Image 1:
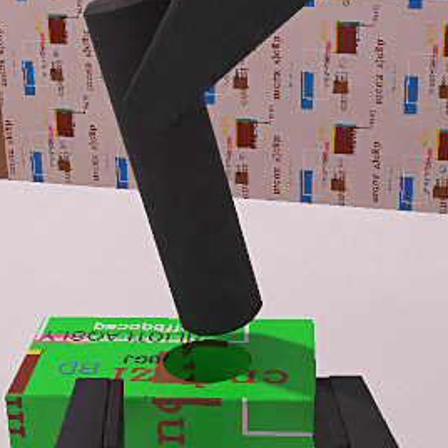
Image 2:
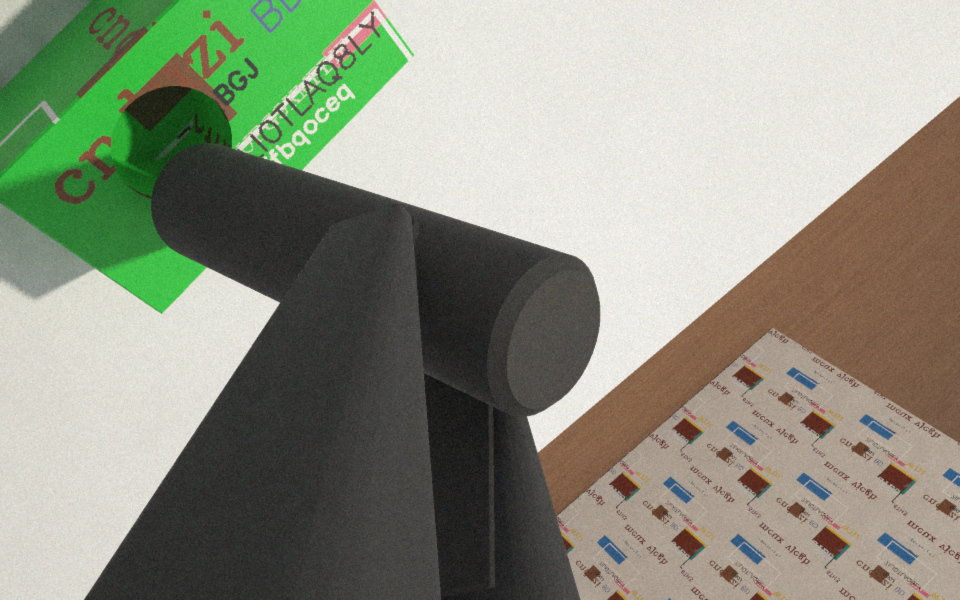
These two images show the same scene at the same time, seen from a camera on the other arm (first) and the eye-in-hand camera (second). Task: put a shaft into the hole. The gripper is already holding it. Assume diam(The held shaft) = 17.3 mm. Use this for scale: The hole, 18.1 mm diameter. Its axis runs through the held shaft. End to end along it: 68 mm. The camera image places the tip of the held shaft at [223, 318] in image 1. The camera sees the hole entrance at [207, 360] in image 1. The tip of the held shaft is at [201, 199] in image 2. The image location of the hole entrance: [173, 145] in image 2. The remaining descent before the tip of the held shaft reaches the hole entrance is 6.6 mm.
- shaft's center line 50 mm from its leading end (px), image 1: [154, 87]
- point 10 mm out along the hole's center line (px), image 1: [206, 316]
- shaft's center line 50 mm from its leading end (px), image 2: [431, 291]
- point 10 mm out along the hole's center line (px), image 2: [197, 169]
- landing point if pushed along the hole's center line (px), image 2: [186, 183]
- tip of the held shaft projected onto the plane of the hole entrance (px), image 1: [223, 347]
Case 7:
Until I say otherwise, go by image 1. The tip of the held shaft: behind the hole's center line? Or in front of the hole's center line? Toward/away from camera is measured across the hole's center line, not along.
behind
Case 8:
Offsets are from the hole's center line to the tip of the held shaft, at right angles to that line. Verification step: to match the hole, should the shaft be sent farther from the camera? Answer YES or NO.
NO
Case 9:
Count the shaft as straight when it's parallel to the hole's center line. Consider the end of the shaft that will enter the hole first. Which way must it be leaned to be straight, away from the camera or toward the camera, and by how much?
Away from the camera, 2°
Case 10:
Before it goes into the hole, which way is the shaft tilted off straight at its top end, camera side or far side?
Far side
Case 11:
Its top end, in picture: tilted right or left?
left
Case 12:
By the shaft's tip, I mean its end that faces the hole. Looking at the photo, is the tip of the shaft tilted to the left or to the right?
To the right.
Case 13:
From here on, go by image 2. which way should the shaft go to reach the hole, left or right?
left
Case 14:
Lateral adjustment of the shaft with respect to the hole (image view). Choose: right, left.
Left
